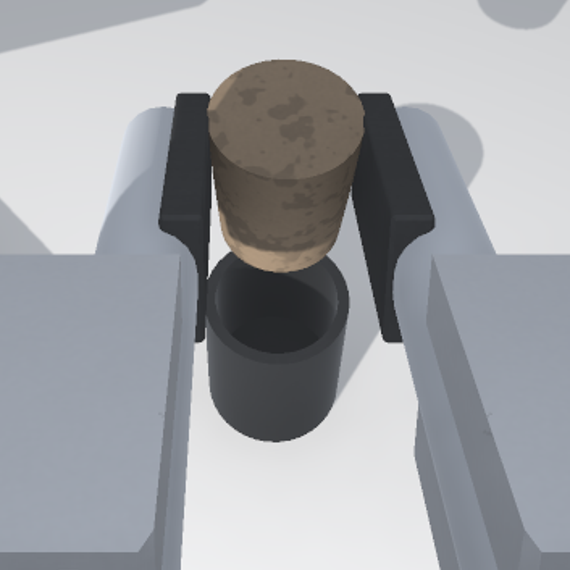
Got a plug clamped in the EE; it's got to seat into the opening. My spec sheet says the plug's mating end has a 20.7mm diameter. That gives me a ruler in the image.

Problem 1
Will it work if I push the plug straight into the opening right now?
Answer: Yes. It's lined up and straight, so guide it straight in.

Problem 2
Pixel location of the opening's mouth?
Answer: (276, 298)

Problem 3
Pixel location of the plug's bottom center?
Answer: (279, 221)

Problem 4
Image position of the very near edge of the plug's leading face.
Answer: (277, 271)

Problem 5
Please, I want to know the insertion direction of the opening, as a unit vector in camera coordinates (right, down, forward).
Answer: [0.01, 0.64, 0.77]

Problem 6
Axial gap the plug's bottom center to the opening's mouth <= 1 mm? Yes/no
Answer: no

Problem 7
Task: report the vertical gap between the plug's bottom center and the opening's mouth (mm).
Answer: 23.1 mm

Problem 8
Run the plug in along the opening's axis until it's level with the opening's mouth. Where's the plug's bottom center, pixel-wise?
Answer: (276, 296)
